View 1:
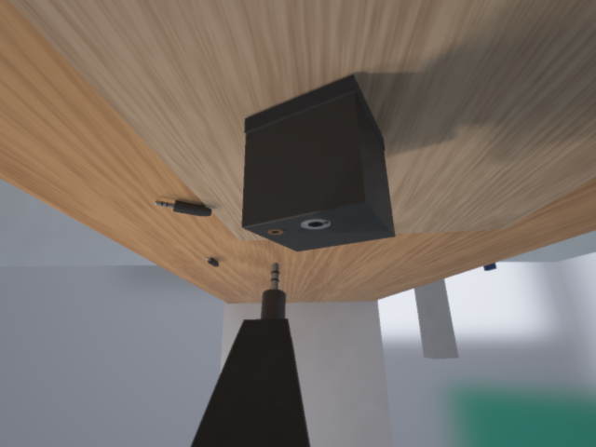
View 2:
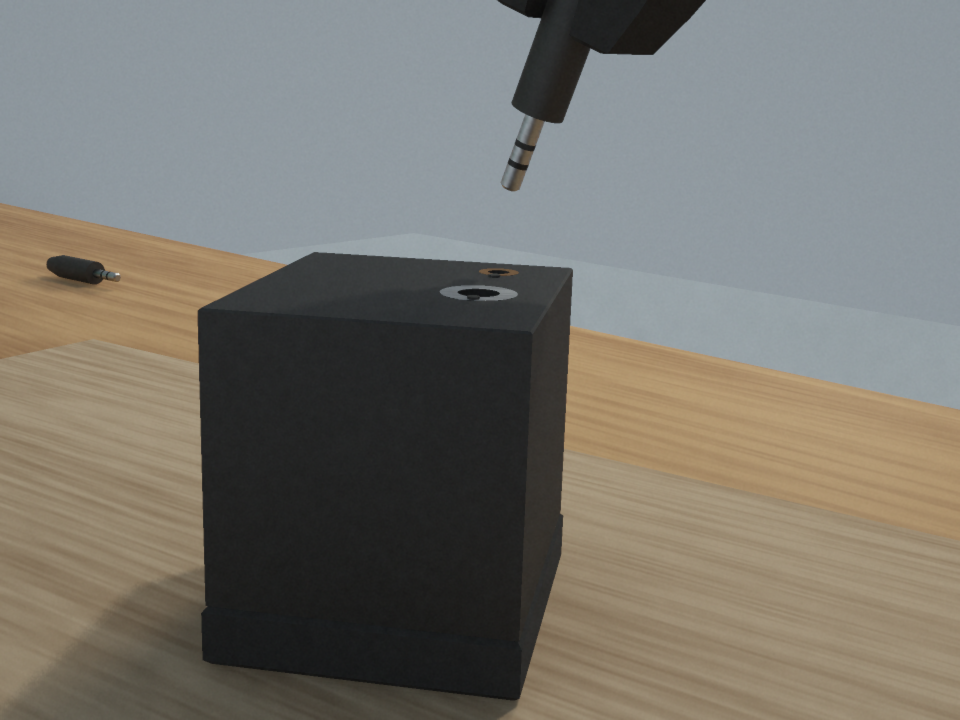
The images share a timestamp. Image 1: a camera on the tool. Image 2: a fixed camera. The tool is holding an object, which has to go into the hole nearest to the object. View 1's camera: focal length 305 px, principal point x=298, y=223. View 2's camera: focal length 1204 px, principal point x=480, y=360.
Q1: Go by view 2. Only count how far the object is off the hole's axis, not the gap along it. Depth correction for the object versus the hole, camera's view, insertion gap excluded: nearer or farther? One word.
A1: farther
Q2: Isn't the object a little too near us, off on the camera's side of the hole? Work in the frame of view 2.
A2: Yes
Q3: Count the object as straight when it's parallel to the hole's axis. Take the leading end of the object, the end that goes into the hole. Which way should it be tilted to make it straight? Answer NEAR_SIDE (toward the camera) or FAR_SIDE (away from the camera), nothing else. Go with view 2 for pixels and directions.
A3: NEAR_SIDE
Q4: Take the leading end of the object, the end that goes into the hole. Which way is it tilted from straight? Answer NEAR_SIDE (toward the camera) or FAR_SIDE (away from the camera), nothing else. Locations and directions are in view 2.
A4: FAR_SIDE
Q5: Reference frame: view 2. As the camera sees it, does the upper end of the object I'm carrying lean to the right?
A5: Yes
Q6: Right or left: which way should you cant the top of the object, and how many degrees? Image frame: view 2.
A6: Left, 17 degrees
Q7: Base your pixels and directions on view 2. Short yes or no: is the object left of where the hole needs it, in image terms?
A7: No
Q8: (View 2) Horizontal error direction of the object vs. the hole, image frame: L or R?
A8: R
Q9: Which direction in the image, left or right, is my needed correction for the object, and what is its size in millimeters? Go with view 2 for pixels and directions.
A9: Left, 1.3 mm
